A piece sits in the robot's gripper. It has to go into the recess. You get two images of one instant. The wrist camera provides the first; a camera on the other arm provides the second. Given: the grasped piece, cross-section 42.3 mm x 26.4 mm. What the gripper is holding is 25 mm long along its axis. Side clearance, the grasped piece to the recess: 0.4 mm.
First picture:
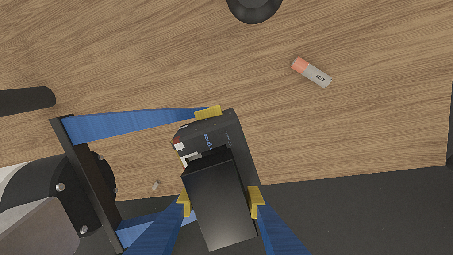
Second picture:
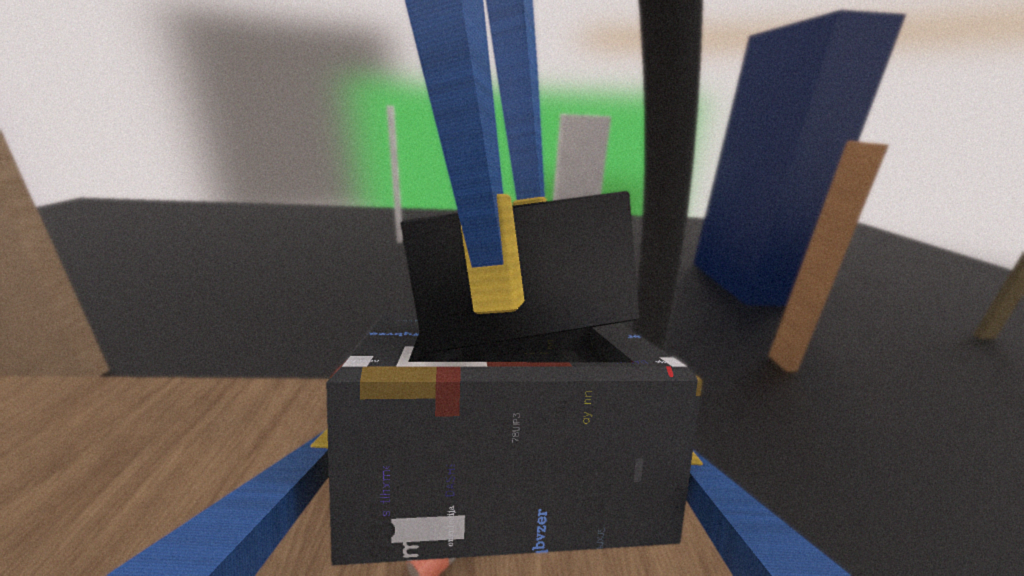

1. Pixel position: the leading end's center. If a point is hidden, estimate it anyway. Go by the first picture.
(221, 185)
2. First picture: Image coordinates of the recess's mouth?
(217, 179)
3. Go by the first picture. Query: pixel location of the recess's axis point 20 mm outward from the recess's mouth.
(217, 200)
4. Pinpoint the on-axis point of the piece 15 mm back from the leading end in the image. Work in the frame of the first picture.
(220, 197)
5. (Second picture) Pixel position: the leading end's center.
(524, 320)
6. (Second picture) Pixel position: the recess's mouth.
(515, 340)
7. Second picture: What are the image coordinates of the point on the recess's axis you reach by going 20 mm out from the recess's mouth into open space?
(520, 250)
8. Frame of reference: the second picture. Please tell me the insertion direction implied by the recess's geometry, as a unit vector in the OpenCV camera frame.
[-0.05, 0.99, 0.16]
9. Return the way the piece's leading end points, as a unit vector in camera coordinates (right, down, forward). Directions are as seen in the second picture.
[0.13, 0.98, 0.18]
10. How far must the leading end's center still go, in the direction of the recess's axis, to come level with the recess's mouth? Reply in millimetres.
4 mm
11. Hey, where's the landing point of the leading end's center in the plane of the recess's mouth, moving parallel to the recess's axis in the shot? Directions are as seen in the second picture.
(523, 338)
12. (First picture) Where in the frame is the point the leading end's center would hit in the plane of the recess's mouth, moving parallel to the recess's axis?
(221, 181)
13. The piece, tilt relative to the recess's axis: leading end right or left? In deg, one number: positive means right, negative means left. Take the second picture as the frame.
10.3
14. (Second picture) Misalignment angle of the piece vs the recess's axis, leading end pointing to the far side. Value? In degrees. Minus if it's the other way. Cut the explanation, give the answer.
1.1
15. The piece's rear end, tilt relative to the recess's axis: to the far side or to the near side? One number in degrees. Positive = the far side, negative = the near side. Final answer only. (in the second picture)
-1.1
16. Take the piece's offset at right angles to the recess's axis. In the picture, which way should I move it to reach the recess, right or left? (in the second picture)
left
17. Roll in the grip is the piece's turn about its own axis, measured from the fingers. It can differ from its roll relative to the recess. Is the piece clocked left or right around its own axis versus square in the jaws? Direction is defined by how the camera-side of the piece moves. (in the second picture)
right
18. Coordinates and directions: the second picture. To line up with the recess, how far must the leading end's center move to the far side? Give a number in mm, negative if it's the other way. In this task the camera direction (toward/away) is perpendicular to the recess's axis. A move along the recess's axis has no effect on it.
-2
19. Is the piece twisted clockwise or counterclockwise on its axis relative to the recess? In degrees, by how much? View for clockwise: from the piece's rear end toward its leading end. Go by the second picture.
1.3 deg clockwise
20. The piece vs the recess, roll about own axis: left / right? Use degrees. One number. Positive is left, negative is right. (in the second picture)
1.3
